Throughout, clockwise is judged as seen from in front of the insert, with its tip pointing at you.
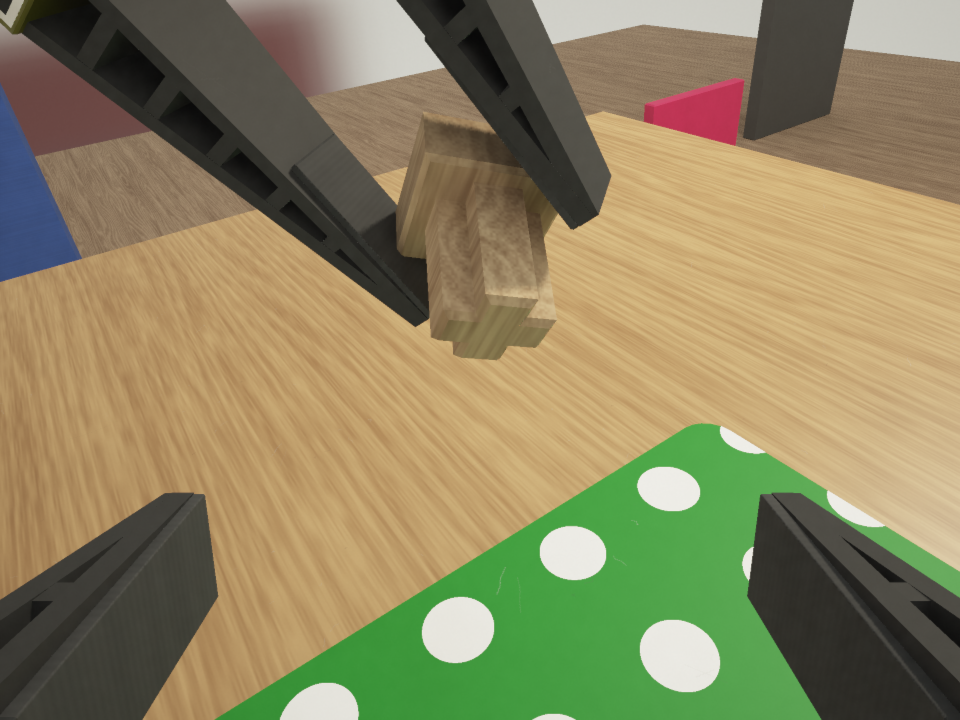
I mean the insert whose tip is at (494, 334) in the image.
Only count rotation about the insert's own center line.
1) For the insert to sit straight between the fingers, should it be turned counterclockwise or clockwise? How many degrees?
clockwise, 29°

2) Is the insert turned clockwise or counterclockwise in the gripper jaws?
counterclockwise
